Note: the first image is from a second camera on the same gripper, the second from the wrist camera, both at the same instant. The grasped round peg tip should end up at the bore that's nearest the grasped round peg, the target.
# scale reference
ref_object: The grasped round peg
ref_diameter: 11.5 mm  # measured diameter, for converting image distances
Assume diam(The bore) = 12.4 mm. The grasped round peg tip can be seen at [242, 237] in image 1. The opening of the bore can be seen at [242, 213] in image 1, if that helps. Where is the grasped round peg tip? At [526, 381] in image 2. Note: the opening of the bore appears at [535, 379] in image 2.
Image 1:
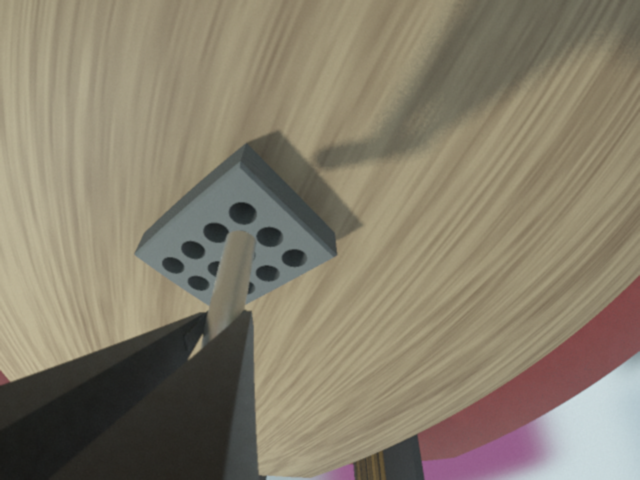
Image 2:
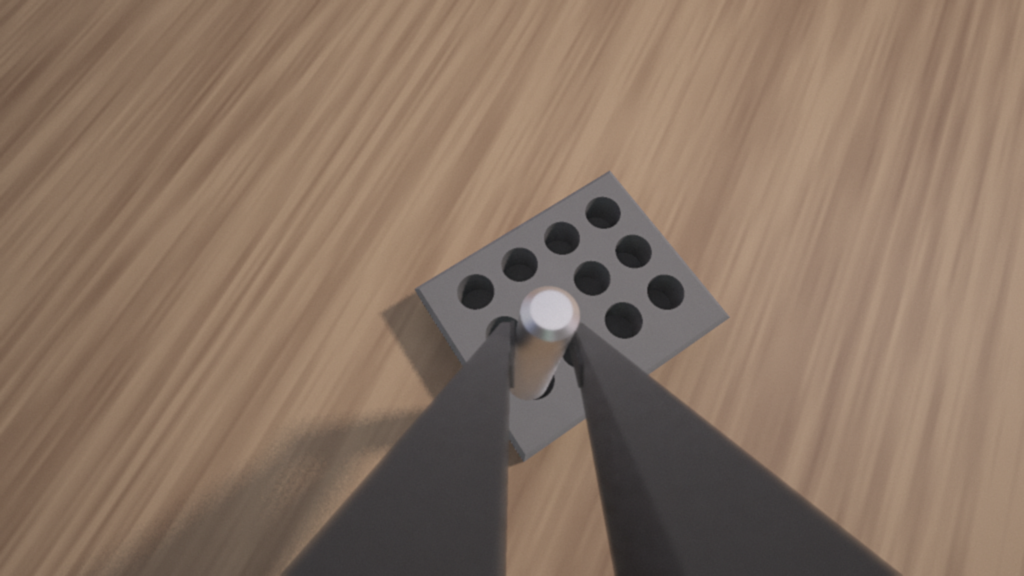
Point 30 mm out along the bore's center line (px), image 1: [232, 264]
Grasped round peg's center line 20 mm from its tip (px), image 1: [232, 281]
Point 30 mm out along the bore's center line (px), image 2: [538, 361]
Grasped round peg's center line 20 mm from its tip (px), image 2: [534, 358]
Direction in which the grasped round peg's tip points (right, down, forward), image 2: [-0.08, 0.43, 0.90]
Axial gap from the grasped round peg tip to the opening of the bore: 19 mm
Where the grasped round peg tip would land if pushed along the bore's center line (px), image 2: [525, 390]
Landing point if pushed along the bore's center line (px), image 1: [248, 206]
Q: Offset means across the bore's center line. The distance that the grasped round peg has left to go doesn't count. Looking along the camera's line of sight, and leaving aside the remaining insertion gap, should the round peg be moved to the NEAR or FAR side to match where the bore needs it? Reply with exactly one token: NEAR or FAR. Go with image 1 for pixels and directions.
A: FAR
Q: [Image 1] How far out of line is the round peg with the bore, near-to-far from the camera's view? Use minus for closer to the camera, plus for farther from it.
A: -4 mm
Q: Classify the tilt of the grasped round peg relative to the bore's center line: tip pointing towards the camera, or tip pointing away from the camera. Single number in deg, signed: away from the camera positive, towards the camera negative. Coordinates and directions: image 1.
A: -8.2
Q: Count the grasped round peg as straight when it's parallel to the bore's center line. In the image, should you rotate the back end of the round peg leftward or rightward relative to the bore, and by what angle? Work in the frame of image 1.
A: Rightward, 1.8°
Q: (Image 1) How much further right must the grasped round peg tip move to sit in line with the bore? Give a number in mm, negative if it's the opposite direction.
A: -2
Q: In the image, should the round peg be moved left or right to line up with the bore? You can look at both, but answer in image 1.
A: Left
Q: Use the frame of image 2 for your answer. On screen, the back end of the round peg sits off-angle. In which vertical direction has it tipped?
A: Up
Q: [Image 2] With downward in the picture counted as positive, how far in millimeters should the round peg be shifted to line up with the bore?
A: -3 mm
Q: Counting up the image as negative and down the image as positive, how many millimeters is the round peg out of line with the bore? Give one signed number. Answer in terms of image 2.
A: +3 mm
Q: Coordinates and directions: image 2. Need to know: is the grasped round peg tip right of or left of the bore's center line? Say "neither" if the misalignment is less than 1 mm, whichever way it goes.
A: Left
